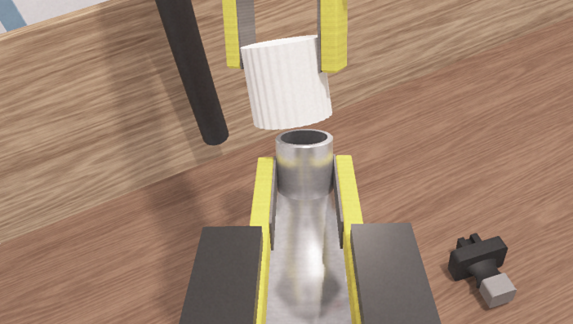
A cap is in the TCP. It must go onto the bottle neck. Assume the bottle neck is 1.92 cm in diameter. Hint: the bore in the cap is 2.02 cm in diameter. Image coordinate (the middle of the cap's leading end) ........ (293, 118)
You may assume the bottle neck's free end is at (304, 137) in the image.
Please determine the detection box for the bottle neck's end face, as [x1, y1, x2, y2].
[275, 128, 333, 146]
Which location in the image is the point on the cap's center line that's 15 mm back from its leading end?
(286, 73)
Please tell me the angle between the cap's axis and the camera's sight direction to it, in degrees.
77
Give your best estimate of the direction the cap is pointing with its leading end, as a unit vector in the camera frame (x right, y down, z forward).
[0.15, 0.95, 0.27]
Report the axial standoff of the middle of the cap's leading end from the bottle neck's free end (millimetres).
5.9
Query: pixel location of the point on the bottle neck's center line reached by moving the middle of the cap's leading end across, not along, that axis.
(303, 119)
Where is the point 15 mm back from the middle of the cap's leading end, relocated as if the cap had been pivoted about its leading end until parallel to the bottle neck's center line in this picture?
(291, 73)
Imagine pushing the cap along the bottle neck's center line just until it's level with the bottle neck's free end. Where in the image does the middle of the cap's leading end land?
(293, 135)
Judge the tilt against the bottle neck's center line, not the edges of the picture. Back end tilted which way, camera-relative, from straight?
Away from the camera.
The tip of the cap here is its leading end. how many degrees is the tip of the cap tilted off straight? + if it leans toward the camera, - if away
+3°
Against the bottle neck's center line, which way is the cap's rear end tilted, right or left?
left
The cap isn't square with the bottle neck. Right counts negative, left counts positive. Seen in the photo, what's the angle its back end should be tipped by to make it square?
-7°
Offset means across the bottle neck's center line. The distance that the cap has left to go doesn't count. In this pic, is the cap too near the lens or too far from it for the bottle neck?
Too far
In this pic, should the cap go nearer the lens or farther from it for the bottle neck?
Nearer
